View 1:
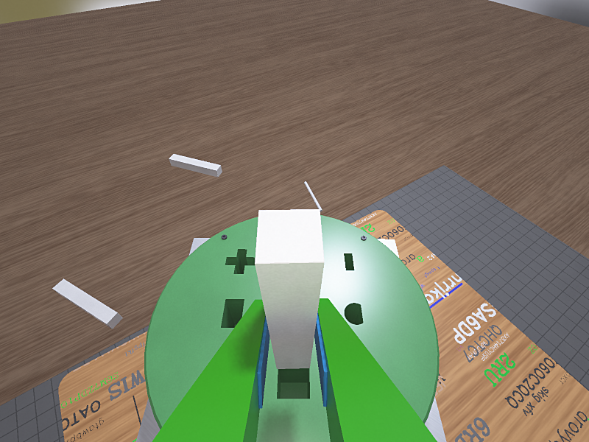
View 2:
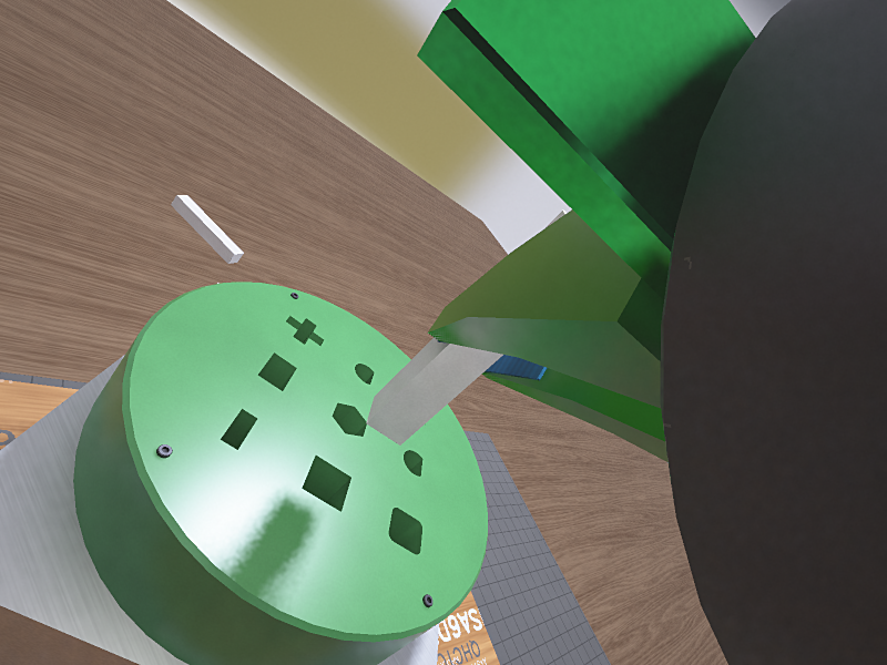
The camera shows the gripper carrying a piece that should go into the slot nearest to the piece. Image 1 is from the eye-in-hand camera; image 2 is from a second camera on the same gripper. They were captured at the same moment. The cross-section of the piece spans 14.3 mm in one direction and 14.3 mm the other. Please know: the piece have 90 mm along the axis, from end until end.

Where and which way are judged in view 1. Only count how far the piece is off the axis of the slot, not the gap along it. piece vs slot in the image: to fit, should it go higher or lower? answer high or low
low
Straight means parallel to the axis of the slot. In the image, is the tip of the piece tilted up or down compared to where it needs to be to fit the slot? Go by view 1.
up
